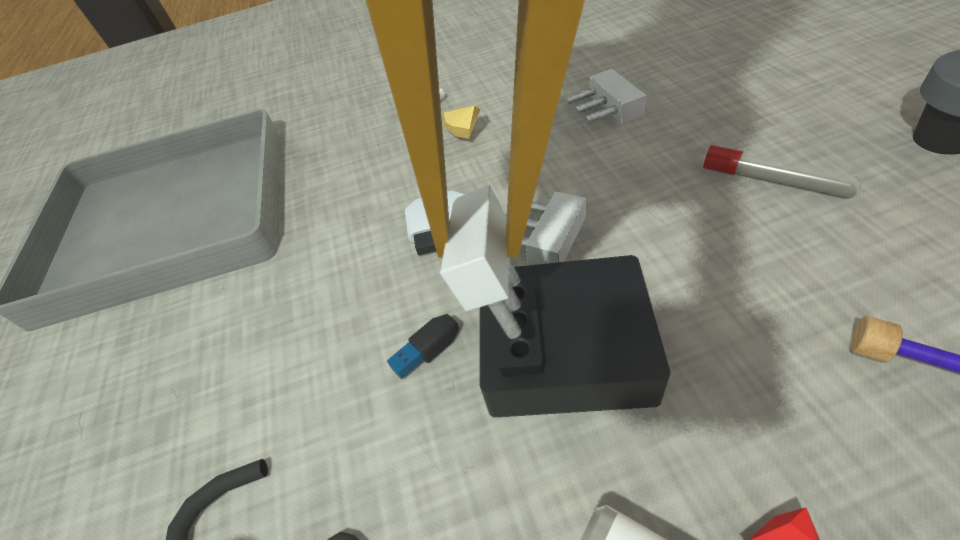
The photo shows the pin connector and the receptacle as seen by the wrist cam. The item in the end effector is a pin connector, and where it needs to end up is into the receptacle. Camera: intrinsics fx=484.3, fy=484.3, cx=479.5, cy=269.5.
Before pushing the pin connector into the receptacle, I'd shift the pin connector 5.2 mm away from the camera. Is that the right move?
Not yet. Tilt the pin connector's top 16.0° right and 12.7° toward the camera, pivoting on its leading end. Then make that move, and push it straight in.
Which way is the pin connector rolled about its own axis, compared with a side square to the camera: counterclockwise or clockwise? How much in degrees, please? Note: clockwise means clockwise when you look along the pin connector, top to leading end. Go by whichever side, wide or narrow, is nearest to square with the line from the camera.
20.4° clockwise
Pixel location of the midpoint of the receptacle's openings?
(517, 318)
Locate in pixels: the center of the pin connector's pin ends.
(514, 305)
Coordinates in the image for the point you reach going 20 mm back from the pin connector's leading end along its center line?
(488, 262)
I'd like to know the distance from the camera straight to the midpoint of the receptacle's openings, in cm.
17.5 cm
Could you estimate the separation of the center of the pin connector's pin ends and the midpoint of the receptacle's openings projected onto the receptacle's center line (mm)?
15.4
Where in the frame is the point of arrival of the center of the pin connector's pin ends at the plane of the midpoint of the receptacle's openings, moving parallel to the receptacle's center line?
(518, 331)
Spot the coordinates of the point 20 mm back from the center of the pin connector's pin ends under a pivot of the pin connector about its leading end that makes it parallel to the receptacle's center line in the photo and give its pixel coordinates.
(507, 267)
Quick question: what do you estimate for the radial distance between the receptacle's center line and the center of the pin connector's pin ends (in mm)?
5.3
